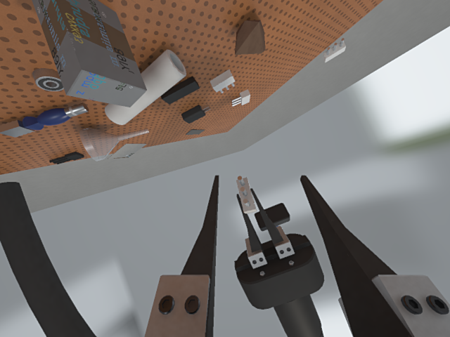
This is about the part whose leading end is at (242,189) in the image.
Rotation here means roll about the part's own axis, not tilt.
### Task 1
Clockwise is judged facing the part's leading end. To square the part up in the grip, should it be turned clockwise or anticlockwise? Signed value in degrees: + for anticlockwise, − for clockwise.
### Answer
7.6
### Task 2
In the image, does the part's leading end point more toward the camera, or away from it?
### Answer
toward
